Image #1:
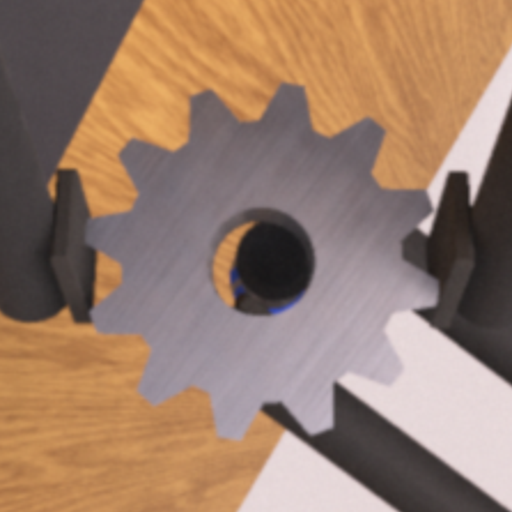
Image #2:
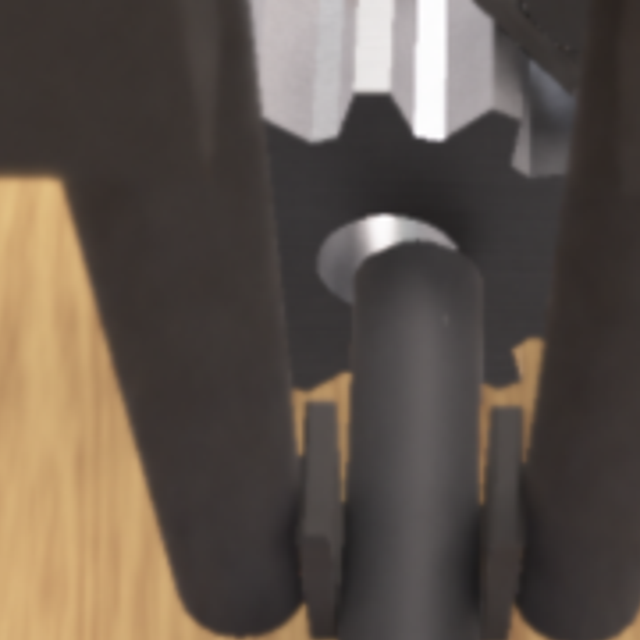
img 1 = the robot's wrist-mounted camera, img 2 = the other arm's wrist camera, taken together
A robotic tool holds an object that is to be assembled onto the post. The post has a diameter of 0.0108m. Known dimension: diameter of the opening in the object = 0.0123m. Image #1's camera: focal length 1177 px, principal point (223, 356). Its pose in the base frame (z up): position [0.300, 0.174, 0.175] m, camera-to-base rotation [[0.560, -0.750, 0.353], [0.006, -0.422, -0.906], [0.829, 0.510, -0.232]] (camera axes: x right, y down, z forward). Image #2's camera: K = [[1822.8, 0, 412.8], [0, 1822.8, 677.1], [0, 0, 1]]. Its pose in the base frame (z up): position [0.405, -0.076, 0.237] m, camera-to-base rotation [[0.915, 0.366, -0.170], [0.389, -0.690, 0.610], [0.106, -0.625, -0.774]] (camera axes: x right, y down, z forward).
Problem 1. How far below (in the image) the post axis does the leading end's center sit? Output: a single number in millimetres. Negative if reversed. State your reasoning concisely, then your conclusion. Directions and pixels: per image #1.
Leading end at (261, 270), post at (276, 258)
Gap along the axis ≈ 0.6 mm
Pushed straight on, it lands at (261, 270)
Its miss has a component of 12.2 px toward the bottom of the picture
Scale that way ≈ 7.86 px/mm
Offset = 12.2 / 7.86 = 1.6 mm
So: 1.6
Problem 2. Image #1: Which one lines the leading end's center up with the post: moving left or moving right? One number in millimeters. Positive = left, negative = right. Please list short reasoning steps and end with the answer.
Leading end at (261, 270), post at (276, 258)
Gap along the axis ≈ 0.6 mm
Pushed straight on, it lands at (261, 270)
Its miss has a component of 15.4 px left
Scale that way ≈ 7.82 px/mm
Offset = 15.4 / 7.82 = 2.0 mm
So: -2.0
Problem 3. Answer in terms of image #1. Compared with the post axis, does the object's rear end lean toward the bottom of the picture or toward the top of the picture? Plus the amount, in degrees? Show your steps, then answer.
Leading end at (261, 270)
10 mm back along its center line: (261, 265)
If it were straight, that would be at (261, 265)
The difference has a component of 0.0 px toward the bottom of the picture
At about 8.45 px/mm, that's 0.0 / 8.45 = 0.0 mm
Its rear end leans asin(0.0 / 10) = 0° that way
So: 0°
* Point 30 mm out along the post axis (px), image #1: (280, 238)
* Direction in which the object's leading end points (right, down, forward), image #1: [0.03, -0.02, 1.00]
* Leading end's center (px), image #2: (389, 266)
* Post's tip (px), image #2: (418, 267)
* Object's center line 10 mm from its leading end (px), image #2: (392, 176)
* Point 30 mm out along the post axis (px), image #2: (424, 9)
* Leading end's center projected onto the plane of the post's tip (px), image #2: (389, 271)
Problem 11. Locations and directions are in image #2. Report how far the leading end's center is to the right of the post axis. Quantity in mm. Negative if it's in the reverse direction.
-2.4
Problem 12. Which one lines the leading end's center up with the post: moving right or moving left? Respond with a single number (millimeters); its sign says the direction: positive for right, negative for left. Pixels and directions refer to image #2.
2.4
